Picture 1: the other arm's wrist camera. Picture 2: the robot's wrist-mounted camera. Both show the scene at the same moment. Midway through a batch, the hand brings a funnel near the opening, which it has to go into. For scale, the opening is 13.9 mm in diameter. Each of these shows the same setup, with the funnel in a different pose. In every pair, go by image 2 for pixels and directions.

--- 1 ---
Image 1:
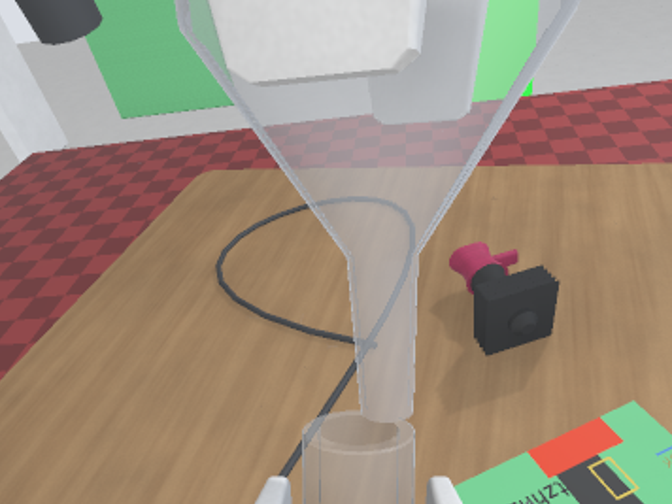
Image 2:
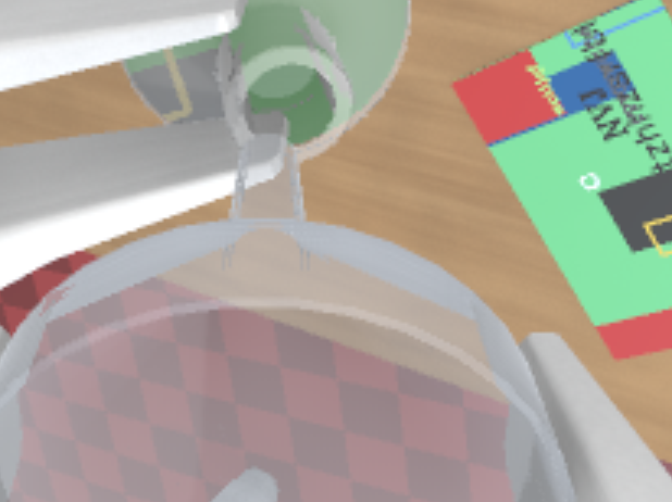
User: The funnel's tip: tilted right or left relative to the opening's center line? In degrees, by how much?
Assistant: Right, 6 degrees

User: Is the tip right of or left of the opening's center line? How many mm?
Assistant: Left, 5 mm

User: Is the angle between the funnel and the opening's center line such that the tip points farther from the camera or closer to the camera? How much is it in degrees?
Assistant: Farther, 2 degrees
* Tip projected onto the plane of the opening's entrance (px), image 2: (264, 142)

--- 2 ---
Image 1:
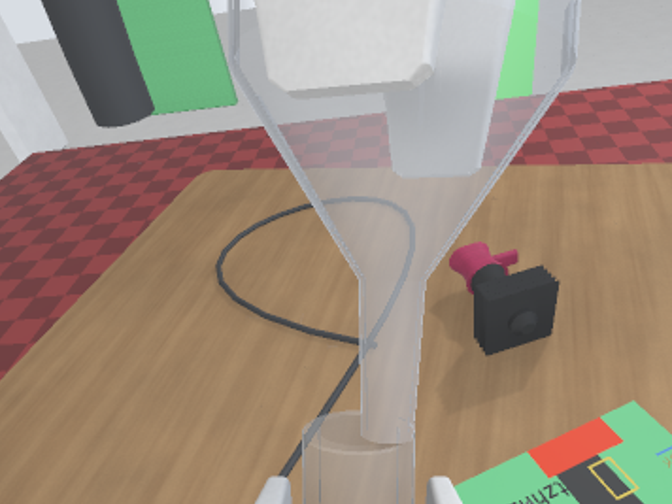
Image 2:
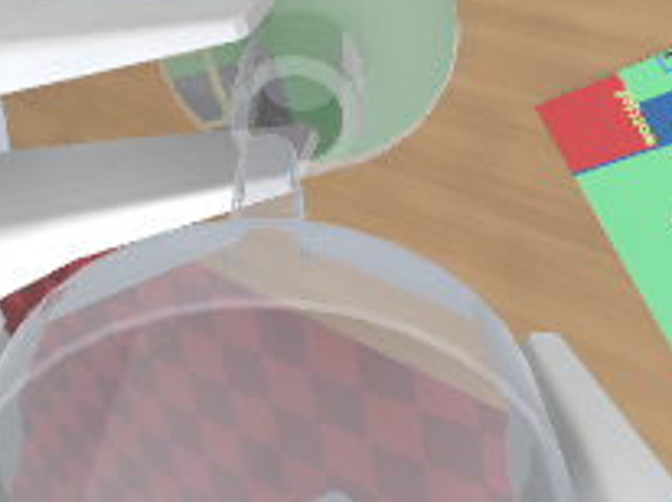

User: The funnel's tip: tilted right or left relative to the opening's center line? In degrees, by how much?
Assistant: Left, 4 degrees

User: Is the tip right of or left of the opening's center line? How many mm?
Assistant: Left, 3 mm
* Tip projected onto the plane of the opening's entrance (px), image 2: (268, 155)

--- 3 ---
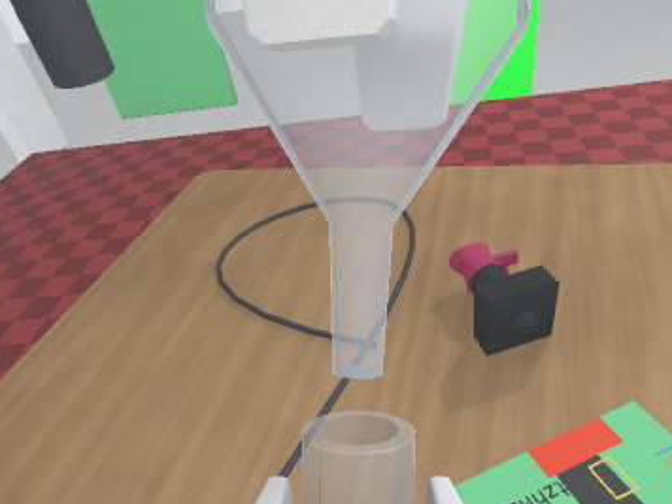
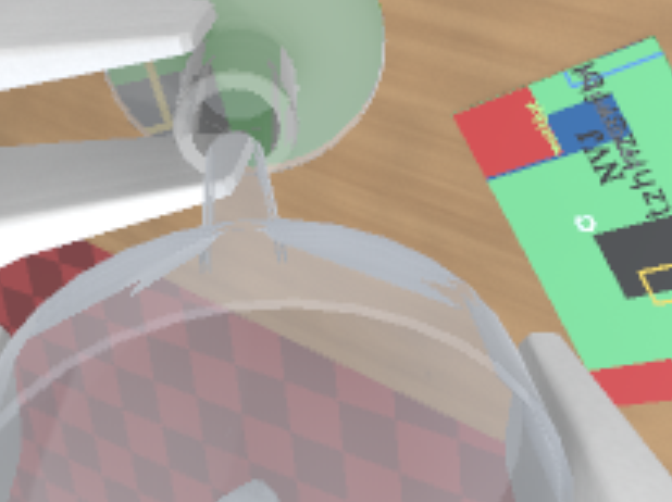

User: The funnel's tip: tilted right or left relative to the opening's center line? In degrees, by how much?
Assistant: Left, 5 degrees

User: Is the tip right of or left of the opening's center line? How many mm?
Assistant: 0 mm

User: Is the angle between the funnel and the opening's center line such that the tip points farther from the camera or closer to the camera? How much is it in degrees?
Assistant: 0 degrees
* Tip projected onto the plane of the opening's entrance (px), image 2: (237, 127)

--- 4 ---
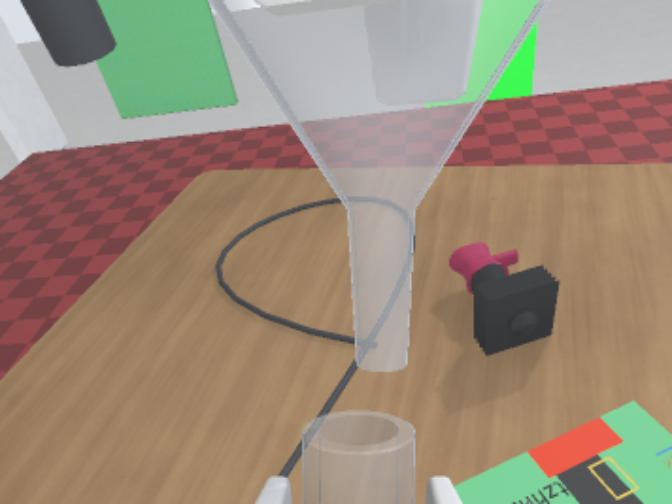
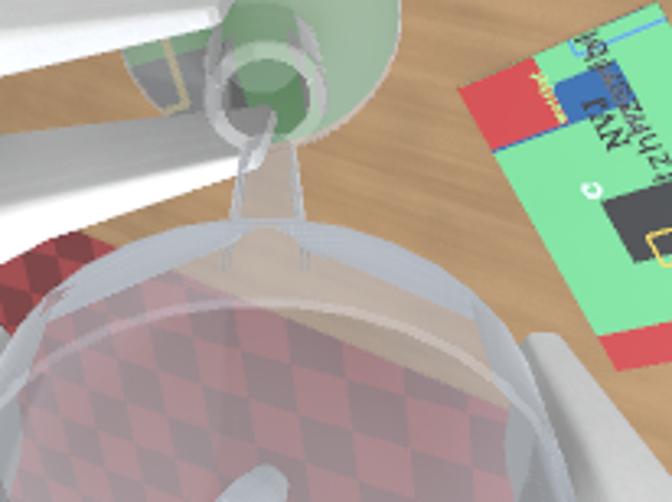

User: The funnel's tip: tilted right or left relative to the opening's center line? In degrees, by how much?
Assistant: Right, 3 degrees

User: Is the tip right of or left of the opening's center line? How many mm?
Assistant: 0 mm

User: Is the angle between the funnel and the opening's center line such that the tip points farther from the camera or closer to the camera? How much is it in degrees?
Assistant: 0 degrees
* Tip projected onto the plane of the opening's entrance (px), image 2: (265, 122)

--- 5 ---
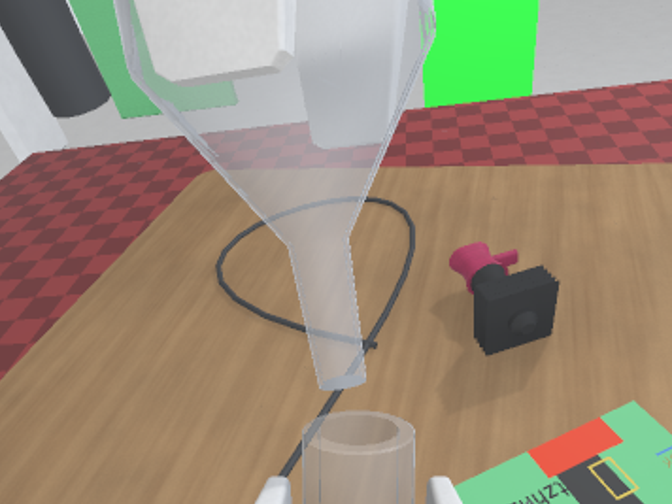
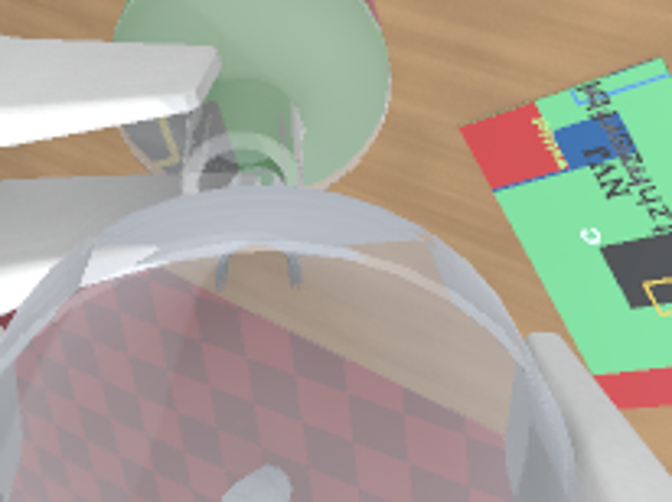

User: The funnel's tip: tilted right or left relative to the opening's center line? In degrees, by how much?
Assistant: Left, 1 degree

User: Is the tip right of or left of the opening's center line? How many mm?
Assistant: Right, 2 mm

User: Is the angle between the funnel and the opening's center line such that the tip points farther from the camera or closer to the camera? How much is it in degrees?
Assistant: Farther, 10 degrees
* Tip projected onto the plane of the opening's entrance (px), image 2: (257, 167)

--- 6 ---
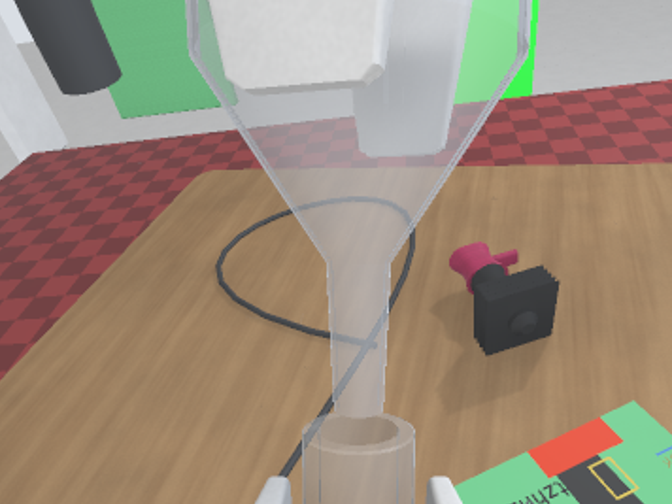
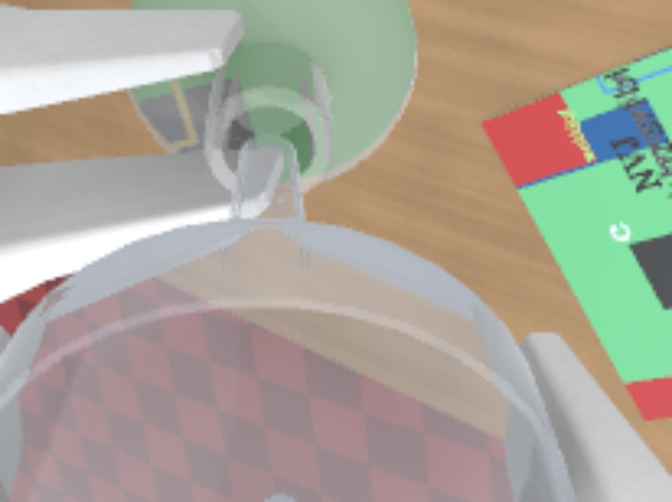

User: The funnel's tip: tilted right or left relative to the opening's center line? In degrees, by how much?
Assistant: 0 degrees

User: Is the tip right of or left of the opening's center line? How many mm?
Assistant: 0 mm

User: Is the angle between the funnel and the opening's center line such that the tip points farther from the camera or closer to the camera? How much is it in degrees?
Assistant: 0 degrees
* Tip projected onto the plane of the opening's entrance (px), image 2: (268, 147)
